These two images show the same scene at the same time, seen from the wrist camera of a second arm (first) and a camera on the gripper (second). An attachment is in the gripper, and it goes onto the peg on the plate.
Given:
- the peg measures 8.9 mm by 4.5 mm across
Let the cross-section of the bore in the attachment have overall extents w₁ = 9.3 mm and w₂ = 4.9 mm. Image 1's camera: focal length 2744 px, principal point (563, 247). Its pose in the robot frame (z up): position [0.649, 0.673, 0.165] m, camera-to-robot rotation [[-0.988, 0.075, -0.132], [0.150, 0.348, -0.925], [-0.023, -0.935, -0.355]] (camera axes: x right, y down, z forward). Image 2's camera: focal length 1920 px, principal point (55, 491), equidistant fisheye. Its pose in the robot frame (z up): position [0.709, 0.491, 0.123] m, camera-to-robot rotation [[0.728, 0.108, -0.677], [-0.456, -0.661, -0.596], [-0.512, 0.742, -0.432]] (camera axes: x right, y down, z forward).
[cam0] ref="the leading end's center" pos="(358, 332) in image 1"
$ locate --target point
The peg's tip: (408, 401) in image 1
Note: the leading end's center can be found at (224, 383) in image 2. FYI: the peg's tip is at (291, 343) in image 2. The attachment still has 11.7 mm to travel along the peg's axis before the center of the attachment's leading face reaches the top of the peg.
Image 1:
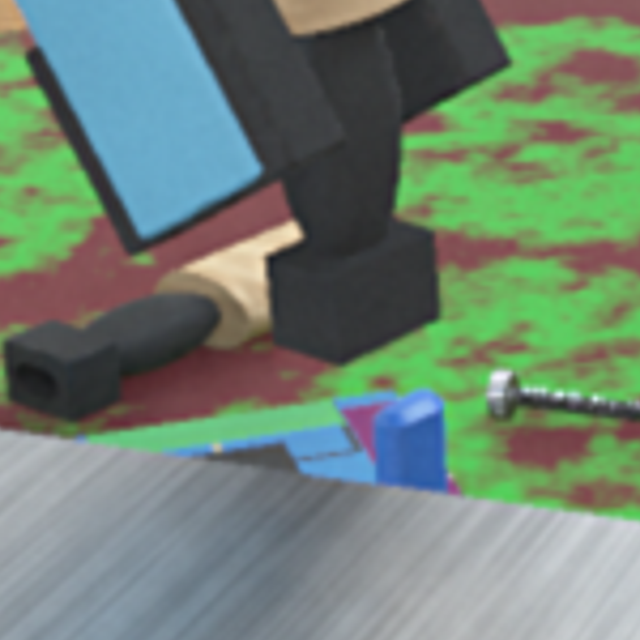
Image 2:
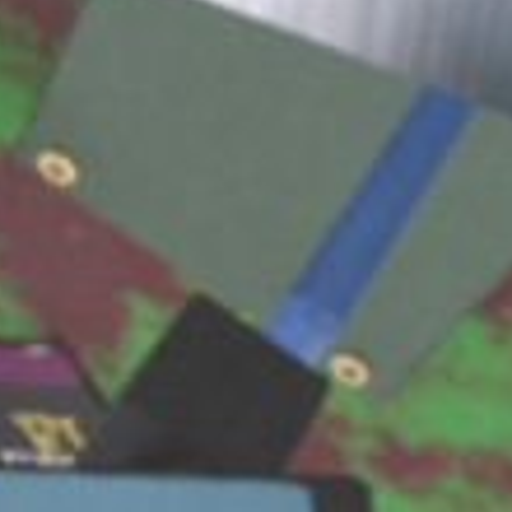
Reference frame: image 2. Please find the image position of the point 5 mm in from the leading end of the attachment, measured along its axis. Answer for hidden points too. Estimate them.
(188, 441)

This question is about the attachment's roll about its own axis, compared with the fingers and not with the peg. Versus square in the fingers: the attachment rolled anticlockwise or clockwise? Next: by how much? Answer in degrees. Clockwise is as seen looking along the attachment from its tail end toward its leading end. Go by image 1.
Clockwise, 11°

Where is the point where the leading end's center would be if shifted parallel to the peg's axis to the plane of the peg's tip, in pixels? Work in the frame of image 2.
(307, 257)

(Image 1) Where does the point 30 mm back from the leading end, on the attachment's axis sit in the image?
(329, 46)

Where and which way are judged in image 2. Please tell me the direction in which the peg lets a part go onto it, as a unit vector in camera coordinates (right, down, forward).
[0.51, -0.74, 0.43]

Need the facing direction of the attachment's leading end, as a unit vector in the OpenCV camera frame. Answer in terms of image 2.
[0.49, -0.74, 0.47]

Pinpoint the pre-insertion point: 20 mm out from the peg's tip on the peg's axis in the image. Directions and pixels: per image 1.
(399, 222)

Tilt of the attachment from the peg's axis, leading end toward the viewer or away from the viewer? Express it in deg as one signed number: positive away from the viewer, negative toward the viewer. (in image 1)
1

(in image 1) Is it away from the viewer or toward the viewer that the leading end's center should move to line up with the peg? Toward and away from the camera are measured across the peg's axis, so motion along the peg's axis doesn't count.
Away

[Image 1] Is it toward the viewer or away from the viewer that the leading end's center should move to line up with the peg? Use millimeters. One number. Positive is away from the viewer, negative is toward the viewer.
8.8

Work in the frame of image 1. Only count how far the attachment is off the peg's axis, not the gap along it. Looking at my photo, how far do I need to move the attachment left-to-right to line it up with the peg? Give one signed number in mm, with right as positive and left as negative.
+4.7 mm

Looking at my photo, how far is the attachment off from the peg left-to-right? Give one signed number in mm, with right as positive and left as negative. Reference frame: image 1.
-4.7 mm

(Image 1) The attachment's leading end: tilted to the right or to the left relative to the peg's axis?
Right

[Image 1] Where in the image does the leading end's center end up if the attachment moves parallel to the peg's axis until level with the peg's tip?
(364, 439)

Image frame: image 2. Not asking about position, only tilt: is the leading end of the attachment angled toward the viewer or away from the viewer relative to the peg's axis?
Away

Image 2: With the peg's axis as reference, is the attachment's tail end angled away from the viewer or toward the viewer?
Toward

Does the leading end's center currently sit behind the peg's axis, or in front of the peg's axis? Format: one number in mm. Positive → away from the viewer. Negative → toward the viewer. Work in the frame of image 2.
-9.7

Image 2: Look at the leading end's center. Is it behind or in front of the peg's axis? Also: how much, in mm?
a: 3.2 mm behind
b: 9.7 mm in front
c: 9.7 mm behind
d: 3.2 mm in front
b
